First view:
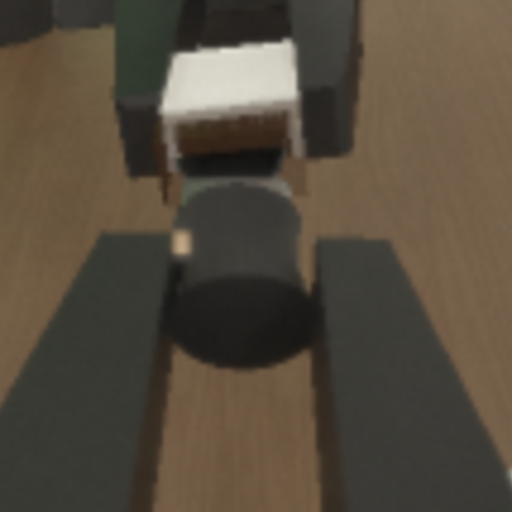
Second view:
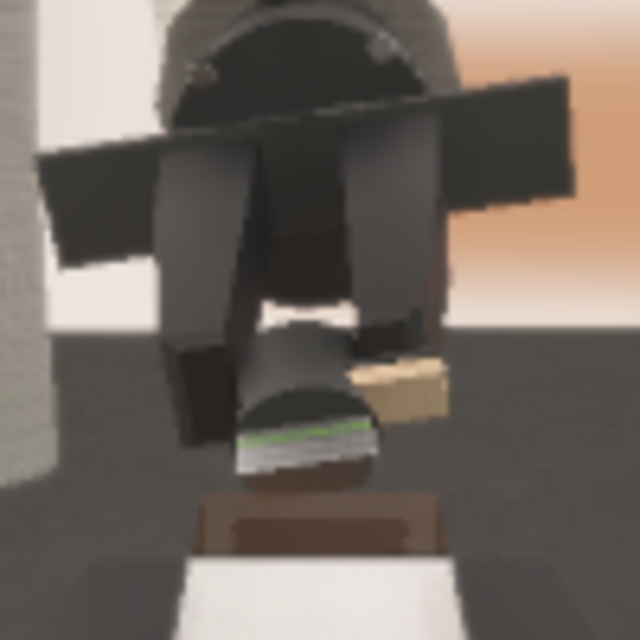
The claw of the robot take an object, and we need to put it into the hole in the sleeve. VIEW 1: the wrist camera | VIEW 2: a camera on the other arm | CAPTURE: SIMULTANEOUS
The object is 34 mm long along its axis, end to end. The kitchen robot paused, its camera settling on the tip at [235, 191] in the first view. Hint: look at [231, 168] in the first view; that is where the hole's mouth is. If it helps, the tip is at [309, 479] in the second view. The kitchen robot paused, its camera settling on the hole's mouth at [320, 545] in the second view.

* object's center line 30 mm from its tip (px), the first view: [242, 302]
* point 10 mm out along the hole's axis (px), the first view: [229, 197]
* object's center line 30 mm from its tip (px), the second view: [299, 379]
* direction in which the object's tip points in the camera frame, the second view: [0.05, 0.46, -0.89]
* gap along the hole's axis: 1.2 cm
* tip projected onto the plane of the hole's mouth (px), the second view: [309, 530]
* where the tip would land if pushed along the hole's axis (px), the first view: [236, 157]
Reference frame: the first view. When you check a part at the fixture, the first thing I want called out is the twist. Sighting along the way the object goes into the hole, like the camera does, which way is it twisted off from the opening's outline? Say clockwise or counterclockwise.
clockwise
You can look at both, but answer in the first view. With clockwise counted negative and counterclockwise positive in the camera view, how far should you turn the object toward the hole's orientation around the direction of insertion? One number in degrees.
+8°
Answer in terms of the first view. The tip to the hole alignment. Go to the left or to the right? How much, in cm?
left, 0.1 cm
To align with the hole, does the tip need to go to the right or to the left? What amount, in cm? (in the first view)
left, 0.1 cm
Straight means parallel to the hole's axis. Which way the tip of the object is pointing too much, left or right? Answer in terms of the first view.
It points too much to the left.
